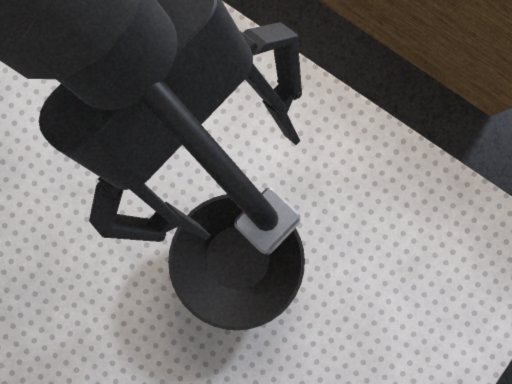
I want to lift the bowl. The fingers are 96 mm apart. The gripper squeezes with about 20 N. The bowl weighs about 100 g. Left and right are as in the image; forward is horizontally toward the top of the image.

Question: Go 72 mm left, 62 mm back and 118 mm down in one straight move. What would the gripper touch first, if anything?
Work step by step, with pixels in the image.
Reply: Path of the gripper's tip: [247, 185] to [175, 253]
Height above the table: 141 mm to 23 mm
After 121 mm, a finger hits the bowl at [219, 199].
Answer: The bowl
